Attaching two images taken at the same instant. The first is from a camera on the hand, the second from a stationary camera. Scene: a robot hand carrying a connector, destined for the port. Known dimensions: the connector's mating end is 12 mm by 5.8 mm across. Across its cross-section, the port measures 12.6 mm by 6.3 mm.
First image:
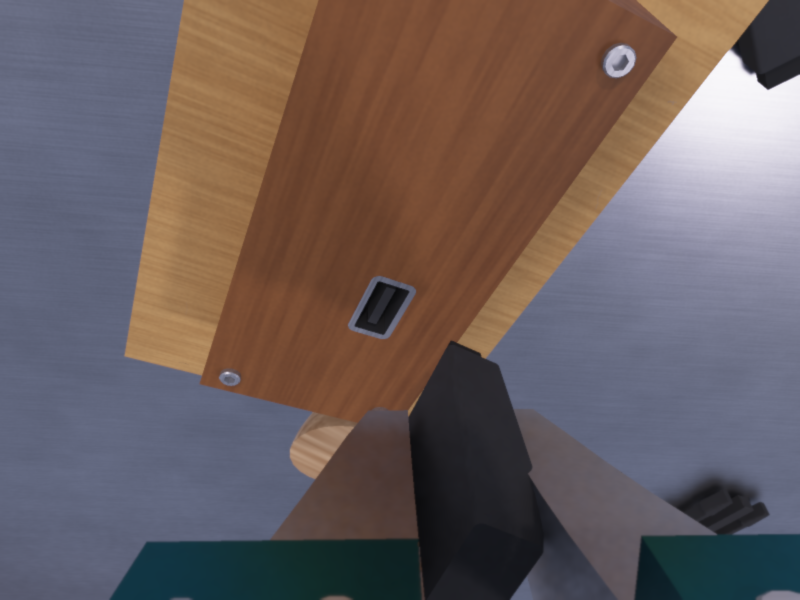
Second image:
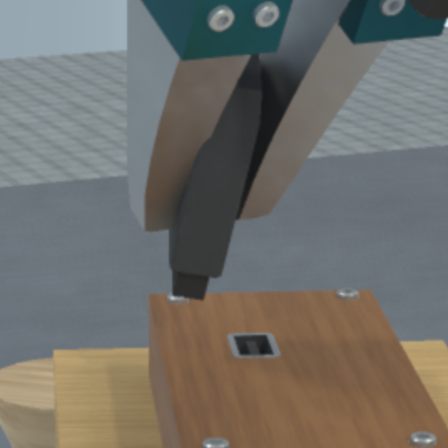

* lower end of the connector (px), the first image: [449, 374]
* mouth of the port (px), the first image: [381, 309]
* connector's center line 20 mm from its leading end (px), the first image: [460, 440]
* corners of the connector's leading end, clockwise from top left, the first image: [450, 339], [481, 352], [449, 407], [419, 395]
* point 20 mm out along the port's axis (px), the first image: [379, 393]
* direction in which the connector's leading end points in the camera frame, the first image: [0.01, -0.35, 0.94]
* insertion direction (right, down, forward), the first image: [-0.01, -0.67, 0.74]
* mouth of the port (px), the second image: [253, 345]
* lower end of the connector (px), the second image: [187, 279]
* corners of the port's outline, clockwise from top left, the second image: [233, 335], [266, 334], [274, 355], [239, 356]
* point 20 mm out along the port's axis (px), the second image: [254, 240]
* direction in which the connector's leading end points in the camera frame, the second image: [-0.19, 0.77, 0.61]
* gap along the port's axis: 13 mm
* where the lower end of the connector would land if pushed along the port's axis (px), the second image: [187, 349]
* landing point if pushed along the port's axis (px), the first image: [444, 320]

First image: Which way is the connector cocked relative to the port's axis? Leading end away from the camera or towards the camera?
away

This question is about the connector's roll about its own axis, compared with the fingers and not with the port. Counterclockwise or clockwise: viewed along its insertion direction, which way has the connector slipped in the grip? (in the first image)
It has slipped clockwise in the grip.

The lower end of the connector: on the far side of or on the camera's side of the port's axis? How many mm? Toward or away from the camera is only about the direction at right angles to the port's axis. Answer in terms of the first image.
4 mm to the far side

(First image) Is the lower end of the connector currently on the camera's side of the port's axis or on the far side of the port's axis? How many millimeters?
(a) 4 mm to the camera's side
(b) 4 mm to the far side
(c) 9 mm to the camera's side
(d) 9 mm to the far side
b

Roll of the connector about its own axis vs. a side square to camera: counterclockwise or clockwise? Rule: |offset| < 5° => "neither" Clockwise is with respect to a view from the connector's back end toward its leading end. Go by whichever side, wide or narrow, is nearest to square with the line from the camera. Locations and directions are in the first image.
clockwise

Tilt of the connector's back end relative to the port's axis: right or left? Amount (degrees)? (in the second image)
11° right

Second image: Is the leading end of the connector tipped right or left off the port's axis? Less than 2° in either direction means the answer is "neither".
left
